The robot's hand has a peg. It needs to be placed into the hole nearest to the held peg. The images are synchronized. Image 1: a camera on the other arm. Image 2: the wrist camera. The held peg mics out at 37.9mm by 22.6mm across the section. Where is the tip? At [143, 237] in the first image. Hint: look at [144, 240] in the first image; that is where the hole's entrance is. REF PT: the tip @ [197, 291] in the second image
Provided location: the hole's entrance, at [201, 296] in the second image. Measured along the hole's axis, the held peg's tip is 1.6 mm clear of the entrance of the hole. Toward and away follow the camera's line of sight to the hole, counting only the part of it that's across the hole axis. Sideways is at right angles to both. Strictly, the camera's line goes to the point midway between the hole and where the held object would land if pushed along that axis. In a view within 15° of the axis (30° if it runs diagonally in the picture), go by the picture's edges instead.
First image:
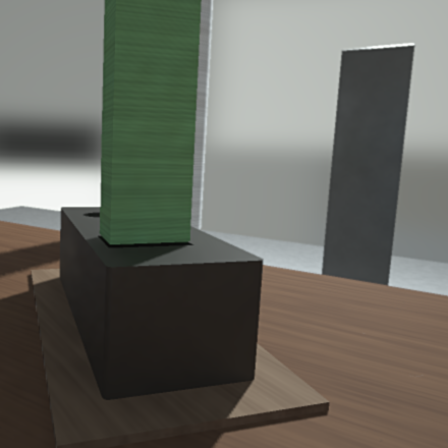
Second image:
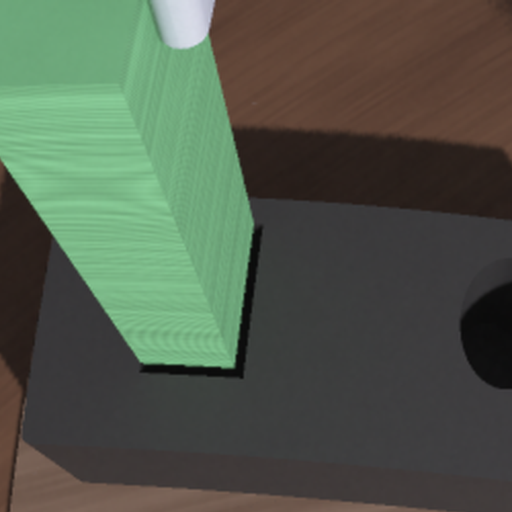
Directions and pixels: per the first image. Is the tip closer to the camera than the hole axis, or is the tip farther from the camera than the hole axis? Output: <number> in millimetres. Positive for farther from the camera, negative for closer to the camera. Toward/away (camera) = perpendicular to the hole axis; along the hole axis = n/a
-1.0
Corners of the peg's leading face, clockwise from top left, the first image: [99, 233], [171, 231], [190, 241], [110, 244]
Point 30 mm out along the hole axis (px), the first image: [146, 177]
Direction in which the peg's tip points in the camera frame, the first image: [-0.03, 0.99, 0.11]
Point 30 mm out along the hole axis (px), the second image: [181, 248]
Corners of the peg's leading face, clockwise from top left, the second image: [163, 220], [253, 223], [234, 367], [141, 362]
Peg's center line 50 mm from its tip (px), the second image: [160, 202]
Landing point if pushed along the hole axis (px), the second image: [198, 293]
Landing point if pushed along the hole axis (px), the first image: [143, 240]
